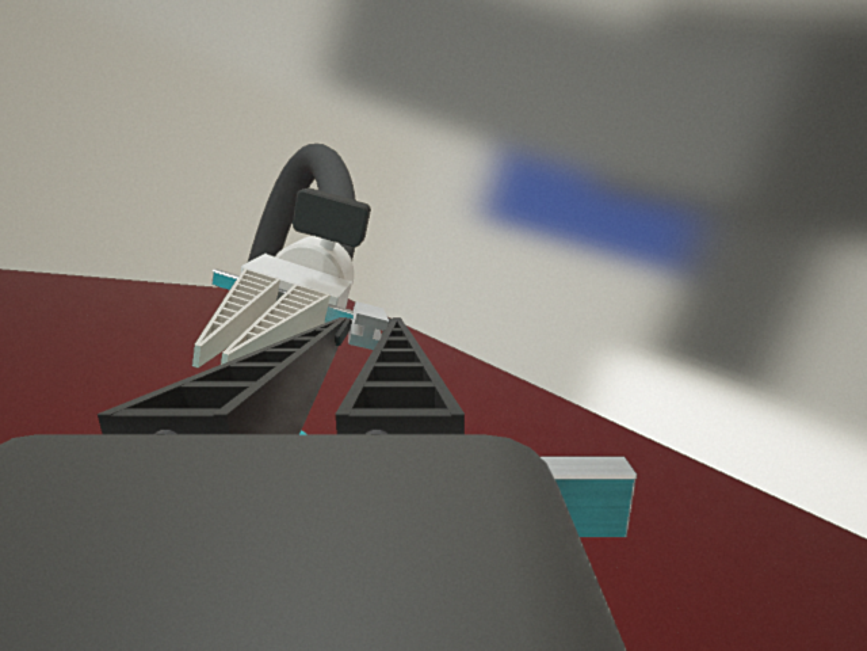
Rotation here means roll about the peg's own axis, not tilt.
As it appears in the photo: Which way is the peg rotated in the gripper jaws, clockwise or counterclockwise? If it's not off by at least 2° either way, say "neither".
clockwise
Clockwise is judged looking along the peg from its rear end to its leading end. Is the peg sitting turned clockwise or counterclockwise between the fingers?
clockwise
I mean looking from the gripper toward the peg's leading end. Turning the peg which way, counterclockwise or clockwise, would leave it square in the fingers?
counterclockwise
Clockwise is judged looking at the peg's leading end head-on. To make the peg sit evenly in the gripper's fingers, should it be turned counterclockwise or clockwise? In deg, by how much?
clockwise, 16°
